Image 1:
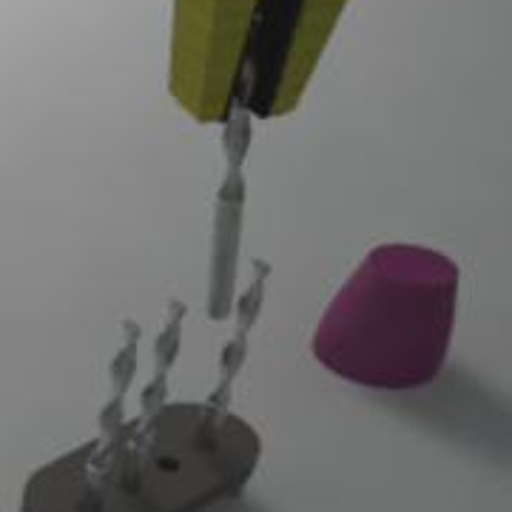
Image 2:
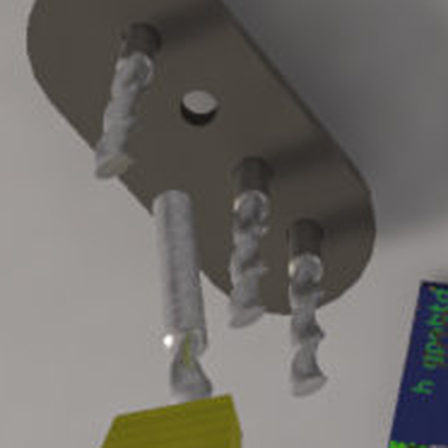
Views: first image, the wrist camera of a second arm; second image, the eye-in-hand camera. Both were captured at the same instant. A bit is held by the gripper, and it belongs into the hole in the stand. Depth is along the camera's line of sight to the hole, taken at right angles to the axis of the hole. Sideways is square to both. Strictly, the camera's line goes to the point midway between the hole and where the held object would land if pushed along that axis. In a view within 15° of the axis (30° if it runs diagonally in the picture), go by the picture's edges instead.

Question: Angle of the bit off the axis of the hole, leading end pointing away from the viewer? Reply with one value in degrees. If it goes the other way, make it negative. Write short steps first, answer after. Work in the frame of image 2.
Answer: Leading end at (172, 204)
30 mm back along its center line: (188, 368)
If it were straight, that would be at (155, 322)
The difference has a component of 45.1 px away from the viewer
At about 8.29 px/mm, that's 45.1 / 8.29 = 5.4 mm
Its back end leans asin(5.4 / 30) = 10° that way, so its leading end points toward the viewer
Final answer: -10

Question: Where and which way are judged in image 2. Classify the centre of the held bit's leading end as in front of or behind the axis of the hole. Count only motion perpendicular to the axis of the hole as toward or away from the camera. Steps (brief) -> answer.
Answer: Image 2: leading end at (172, 204), hole at (198, 108)
Image 1: leading end at (218, 313), hole at (167, 464)
Let g be the gap along the axis, d the offset away from image 2's camera, and s the offset to the right in image 2
s ≈ -1.7 mm
In image 2 it looks 11.6 mm out along the axis: 0.36 g + 0.93 d + 0.01 s = 11.6
In image 1 it looks 30.6 mm out along the axis: 0.8 g - 0.12 d - 0.59 s = 30.6
Solving: g = 36.7 mm, d = -1.7 mm
Final answer: In front

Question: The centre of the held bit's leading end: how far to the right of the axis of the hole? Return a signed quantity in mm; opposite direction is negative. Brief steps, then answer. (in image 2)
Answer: Leading end at (172, 204), hole at (198, 108)
Gap along the axis ≈ 36.7 mm
Pushed straight in, it lands at (188, 96)
Its miss has a component of 12.2 px to the left
Scale that way ≈ 7.22 px/mm
Offset = 12.2 / 7.22 = 1.7 mm
Final answer: -1.7
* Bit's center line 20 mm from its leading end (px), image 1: (227, 226)
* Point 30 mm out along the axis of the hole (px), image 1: (202, 347)
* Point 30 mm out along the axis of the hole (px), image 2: (187, 196)
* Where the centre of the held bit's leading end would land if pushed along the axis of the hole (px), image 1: (174, 460)

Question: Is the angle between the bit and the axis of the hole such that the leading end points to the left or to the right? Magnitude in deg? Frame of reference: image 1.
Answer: 9° right

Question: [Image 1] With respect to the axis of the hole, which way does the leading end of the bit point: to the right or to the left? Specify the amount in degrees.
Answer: 9° right
